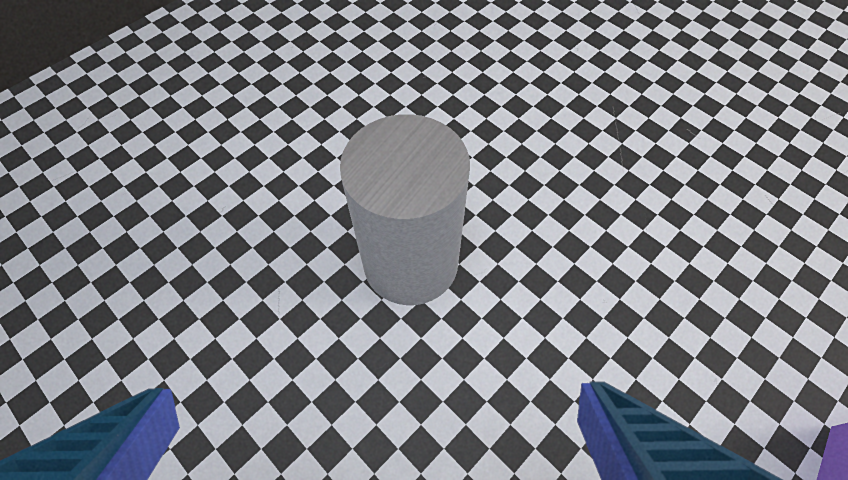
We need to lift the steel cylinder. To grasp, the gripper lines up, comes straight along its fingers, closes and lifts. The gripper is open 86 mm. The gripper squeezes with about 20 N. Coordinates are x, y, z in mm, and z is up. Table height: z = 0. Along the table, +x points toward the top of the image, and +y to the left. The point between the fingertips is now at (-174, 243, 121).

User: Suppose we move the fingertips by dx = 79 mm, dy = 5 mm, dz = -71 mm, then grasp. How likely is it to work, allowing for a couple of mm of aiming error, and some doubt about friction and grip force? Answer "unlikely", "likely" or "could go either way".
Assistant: unlikely

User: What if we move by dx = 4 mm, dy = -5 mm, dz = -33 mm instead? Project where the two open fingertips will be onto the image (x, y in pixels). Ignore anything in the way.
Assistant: (248, 416) and (562, 411)
